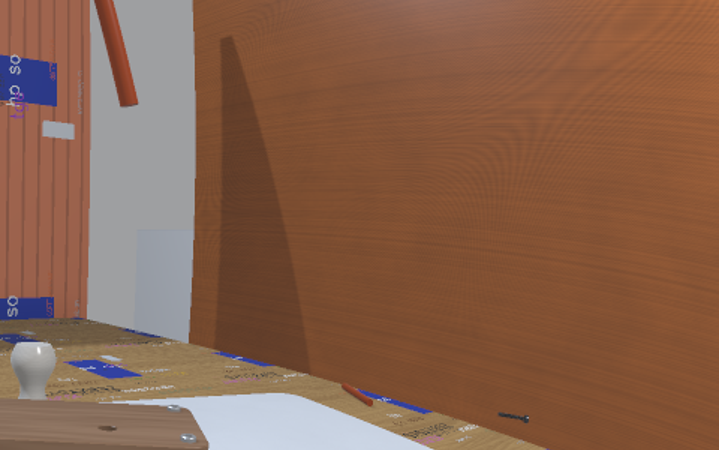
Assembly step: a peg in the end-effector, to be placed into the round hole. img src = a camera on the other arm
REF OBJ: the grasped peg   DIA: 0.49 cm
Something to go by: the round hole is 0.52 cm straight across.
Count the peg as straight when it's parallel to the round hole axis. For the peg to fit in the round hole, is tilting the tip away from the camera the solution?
No
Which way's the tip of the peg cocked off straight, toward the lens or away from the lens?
Away
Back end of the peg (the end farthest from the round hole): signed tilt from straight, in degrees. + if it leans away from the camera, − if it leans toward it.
-6°
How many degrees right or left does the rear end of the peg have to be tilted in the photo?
12° right.
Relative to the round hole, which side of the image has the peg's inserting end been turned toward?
Right
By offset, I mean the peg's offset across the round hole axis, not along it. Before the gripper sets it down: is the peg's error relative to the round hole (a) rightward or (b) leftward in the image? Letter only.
a
